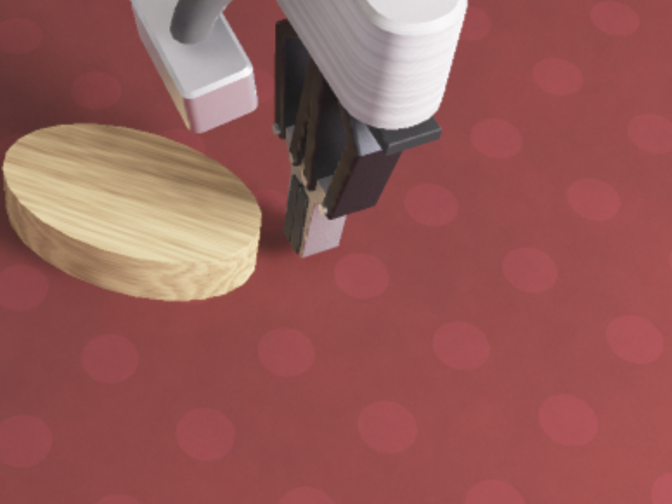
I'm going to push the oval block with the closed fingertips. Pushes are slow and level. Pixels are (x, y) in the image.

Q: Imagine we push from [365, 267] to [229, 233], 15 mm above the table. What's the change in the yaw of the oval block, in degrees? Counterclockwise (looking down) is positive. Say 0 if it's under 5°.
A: 0
